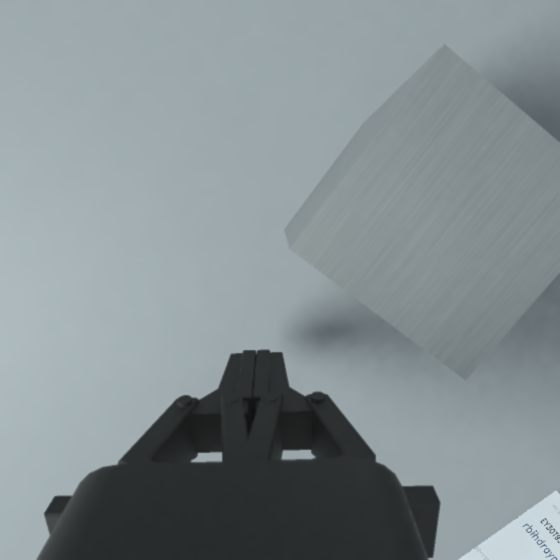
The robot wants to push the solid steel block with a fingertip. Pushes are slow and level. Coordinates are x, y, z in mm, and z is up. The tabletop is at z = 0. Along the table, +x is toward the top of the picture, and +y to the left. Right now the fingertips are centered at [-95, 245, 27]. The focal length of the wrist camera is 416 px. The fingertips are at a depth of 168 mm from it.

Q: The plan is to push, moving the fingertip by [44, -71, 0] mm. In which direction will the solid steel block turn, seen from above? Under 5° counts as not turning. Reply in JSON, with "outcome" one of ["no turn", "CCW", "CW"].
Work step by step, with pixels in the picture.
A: The push goes from [257, 369] to [439, 262].
In the picture, it goes mostly right.
The center of mass is at [400, 218]. Projected to the push's height, it's at [387, 217].
The push's line passes below the center of mass.
Pushing right, below the center of mass, turns it counterclockwise.
Answer: {"outcome": "CCW"}

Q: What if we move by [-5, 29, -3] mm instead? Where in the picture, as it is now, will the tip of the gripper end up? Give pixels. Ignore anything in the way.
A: [187, 378]
